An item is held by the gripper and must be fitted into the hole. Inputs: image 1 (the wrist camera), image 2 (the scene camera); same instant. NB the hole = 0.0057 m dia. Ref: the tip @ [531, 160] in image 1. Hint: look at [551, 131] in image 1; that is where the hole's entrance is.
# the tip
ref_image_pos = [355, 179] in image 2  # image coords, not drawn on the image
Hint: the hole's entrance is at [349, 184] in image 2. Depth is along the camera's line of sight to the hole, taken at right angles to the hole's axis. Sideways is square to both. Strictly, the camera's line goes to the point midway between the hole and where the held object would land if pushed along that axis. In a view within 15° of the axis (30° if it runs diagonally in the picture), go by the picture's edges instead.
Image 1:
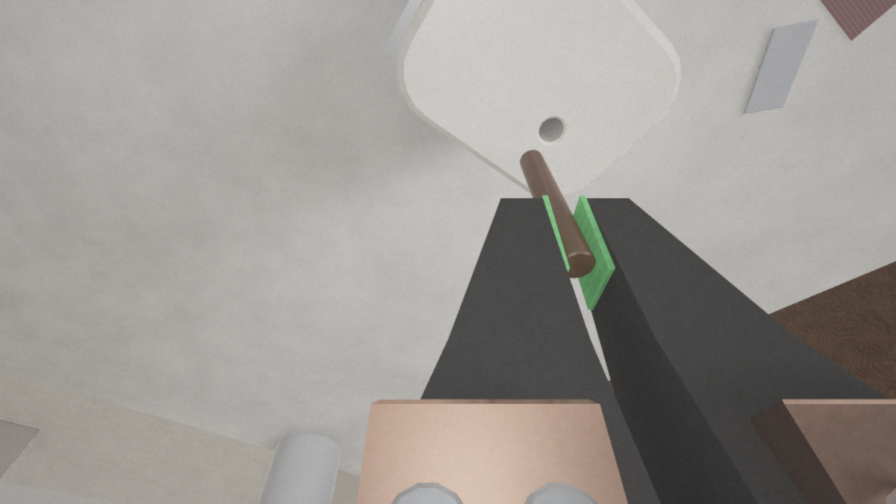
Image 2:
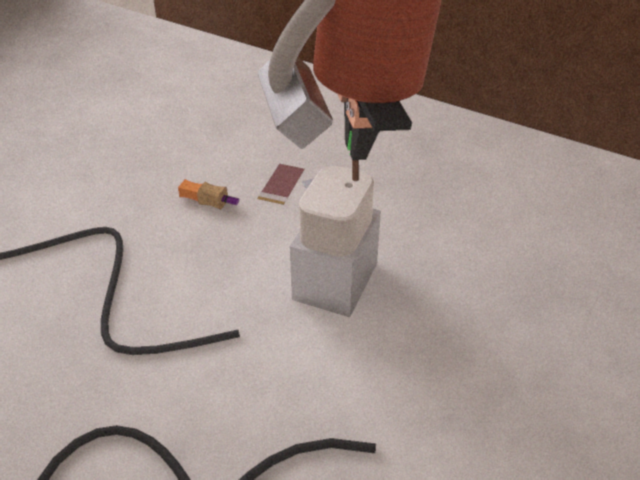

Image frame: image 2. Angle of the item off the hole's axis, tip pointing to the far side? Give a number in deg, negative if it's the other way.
0

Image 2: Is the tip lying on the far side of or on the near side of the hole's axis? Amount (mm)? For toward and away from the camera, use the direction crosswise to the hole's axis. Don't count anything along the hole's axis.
Near side, 5 mm

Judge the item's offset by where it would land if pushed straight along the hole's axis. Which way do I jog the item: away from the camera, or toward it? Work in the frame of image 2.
away

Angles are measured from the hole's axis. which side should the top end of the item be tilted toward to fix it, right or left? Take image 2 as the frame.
right

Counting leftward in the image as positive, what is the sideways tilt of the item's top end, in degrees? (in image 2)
2°

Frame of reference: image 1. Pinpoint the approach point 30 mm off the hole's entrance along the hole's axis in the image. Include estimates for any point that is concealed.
[591, 203]

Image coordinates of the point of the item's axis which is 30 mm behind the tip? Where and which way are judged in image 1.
[568, 244]

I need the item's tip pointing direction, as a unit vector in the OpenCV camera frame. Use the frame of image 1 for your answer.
[-0.01, -0.62, 0.78]

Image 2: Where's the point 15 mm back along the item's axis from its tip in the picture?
[355, 161]

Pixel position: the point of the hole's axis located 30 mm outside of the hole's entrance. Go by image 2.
[350, 149]

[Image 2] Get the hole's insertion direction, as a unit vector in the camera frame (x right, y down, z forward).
[0.00, 0.74, 0.67]

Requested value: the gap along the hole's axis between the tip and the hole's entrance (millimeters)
8 mm

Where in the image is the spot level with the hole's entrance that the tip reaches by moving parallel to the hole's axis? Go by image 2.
[355, 189]

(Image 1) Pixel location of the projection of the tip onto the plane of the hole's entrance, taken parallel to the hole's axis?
[524, 143]

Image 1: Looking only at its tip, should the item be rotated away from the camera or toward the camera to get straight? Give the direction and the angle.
Toward the camera, 2°

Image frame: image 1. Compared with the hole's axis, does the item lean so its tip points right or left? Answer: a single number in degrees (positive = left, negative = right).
+1
